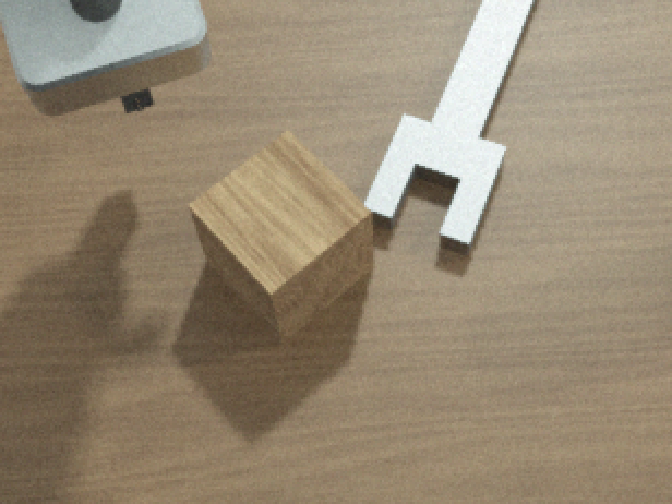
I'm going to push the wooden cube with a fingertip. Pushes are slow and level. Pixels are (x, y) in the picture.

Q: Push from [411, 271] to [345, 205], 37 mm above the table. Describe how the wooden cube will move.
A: It slides, and turns counterclockwise by about 25° (seen from above).
